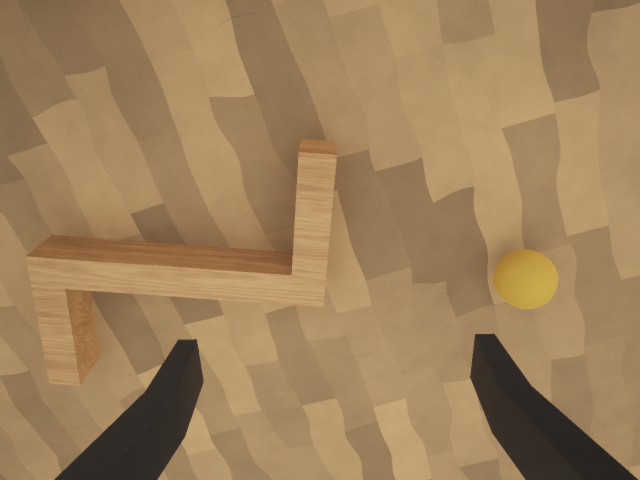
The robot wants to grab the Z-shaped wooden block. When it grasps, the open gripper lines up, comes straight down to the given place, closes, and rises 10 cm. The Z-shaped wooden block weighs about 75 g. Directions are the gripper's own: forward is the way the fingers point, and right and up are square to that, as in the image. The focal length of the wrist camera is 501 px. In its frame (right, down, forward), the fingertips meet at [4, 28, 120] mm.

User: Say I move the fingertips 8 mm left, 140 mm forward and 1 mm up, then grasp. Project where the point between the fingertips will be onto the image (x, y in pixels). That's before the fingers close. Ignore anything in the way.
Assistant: [315, 178]

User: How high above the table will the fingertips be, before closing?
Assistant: 10 mm

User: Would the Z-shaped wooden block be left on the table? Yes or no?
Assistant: No
